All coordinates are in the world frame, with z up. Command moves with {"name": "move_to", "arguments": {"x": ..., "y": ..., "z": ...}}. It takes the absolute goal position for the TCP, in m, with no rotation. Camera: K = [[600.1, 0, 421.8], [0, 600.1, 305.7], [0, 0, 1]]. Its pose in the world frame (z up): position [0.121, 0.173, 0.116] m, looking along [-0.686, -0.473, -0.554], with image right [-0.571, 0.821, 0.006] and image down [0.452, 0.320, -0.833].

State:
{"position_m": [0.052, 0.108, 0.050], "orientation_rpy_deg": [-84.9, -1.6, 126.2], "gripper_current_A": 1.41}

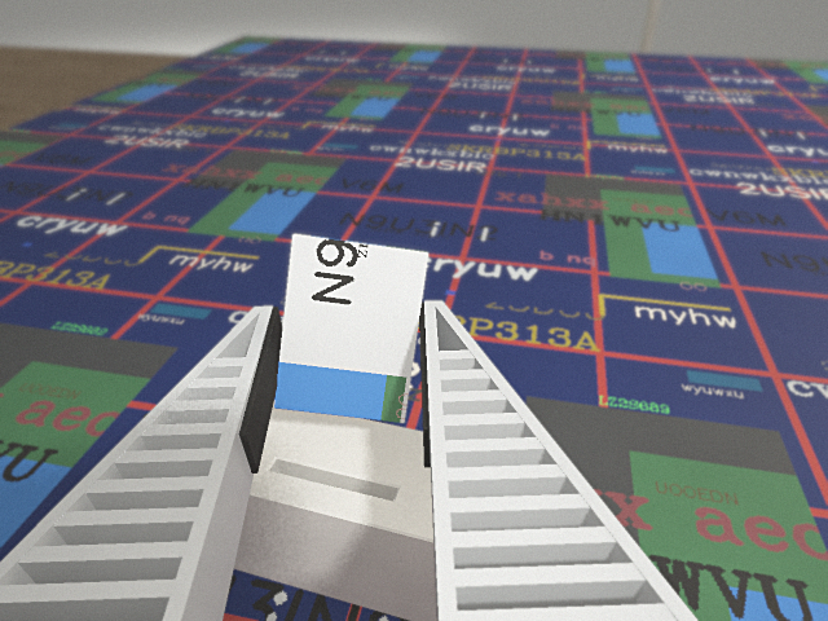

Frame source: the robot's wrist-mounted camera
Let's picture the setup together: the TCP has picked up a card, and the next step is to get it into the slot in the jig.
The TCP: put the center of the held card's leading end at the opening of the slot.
{"name": "move_to", "arguments": {"x": 0.058, "y": 0.110, "z": 0.039}}
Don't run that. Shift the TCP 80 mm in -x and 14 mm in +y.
{"name": "move_to", "arguments": {"x": -0.028, "y": 0.122, "z": 0.050}}
